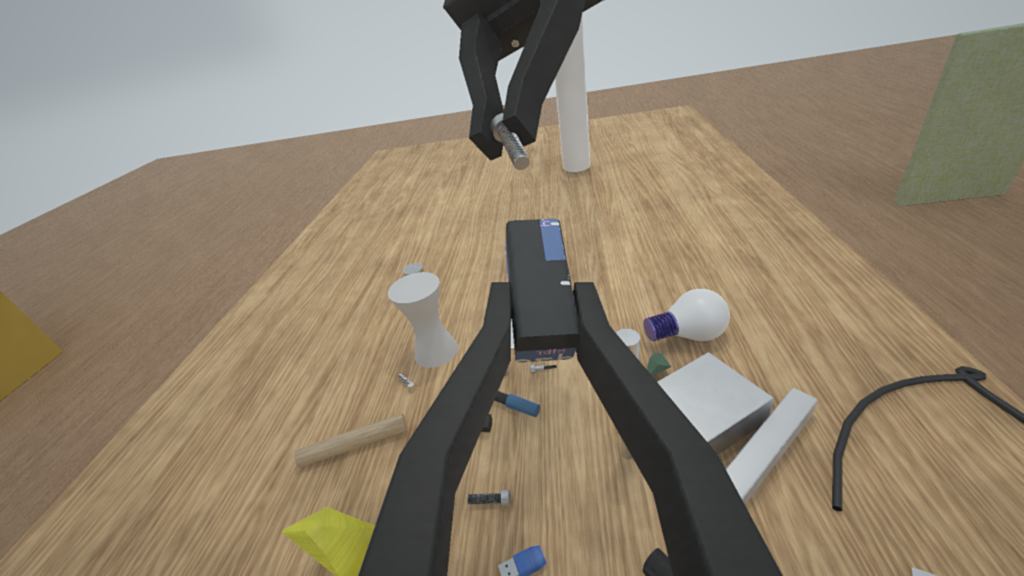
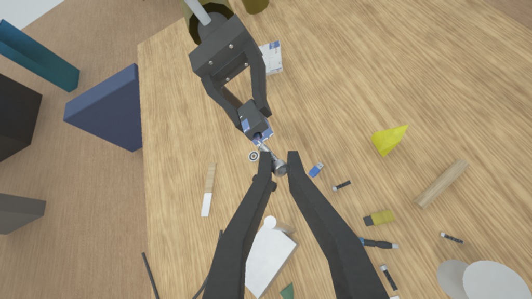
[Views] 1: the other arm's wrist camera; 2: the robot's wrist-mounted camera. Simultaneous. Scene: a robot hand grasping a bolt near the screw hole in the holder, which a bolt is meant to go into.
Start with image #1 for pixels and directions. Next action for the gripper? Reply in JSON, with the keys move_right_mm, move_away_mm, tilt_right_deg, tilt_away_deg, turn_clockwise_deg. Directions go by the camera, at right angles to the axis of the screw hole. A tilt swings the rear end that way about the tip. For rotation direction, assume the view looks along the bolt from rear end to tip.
{"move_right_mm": 2.0, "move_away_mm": 10.9, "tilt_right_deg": 12, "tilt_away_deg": -5, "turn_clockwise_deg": 0}
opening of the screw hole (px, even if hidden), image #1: (536, 235)
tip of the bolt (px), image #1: (521, 163)
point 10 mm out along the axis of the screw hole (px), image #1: (534, 218)
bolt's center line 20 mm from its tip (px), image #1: (510, 139)
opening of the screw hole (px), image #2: (257, 136)
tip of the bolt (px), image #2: (261, 147)
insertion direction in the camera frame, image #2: [-0.23, -0.57, 0.79]
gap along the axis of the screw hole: 33.9 mm
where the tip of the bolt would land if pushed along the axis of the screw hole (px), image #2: (254, 127)
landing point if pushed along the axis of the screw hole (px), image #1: (529, 219)
